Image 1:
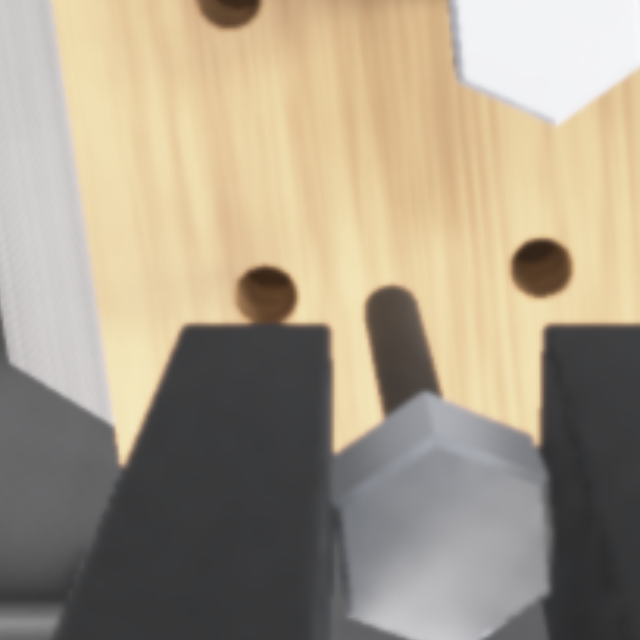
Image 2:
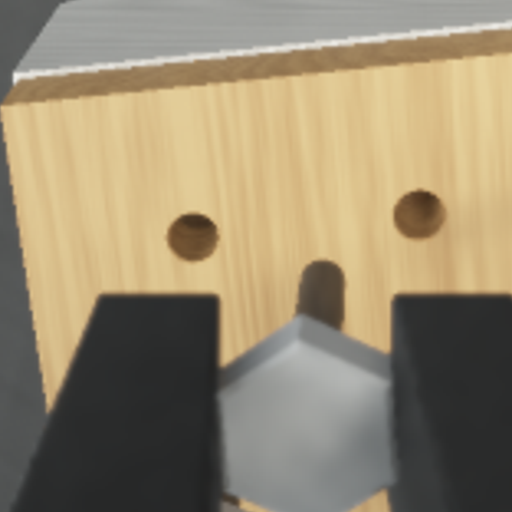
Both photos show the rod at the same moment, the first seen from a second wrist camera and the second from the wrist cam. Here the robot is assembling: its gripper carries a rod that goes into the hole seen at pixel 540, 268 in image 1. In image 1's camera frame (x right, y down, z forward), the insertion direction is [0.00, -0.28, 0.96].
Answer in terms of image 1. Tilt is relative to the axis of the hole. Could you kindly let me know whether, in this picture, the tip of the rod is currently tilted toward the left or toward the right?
The tip is tilted toward the left.
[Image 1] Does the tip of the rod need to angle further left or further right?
Further right
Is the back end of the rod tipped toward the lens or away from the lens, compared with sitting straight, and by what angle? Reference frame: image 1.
Away from the lens, 4°
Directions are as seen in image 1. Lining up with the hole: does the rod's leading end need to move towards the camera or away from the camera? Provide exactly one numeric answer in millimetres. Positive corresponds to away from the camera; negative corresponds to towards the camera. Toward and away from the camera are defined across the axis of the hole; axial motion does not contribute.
2.5
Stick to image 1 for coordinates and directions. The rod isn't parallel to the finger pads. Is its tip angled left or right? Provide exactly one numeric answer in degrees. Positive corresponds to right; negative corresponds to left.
-4
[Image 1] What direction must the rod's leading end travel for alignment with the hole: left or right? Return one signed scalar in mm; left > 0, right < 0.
-12.5
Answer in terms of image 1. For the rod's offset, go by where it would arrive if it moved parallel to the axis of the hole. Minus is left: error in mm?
-12.5 mm
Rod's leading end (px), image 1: x=391, y=311
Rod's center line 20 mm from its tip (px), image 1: x=414, y=411
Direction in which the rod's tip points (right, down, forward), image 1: [-0.07, -0.33, 0.94]
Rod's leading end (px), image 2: x=322, y=281
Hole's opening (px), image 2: x=193, y=238
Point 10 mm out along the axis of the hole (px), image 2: x=190, y=269
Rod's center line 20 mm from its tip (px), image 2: x=316, y=347
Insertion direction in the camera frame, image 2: [0.00, -0.32, 0.95]
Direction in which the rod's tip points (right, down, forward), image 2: [0.07, -0.27, 0.96]
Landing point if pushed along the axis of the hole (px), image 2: x=317, y=240
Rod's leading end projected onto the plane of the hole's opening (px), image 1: x=389, y=266
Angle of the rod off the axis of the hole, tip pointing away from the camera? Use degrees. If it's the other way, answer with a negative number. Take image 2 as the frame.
3
